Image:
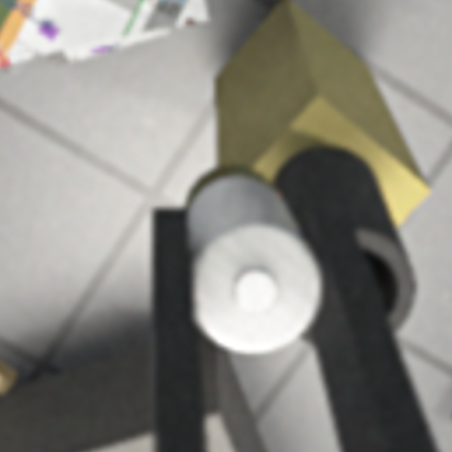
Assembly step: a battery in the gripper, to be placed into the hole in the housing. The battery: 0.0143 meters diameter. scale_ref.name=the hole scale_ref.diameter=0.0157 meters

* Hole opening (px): (348, 293)
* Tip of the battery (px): (232, 211)
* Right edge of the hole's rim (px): (399, 284)
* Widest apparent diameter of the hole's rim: 102 px
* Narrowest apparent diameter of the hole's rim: 93 px
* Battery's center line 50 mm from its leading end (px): (255, 289)
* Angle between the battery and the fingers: 13°
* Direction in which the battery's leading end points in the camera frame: [-0.06, -0.14, 0.99]
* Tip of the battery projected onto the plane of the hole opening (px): (232, 206)

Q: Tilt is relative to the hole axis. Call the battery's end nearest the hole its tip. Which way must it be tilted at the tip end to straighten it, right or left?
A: right

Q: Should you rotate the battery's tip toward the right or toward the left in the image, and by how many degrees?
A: Toward the right, 3°

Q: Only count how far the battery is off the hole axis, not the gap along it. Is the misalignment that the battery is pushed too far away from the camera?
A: No

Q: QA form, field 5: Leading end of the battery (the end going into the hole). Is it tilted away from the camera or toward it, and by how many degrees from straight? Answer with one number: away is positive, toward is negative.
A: 10°

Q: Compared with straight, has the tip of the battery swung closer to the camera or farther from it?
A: farther
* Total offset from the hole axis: 22.8 mm
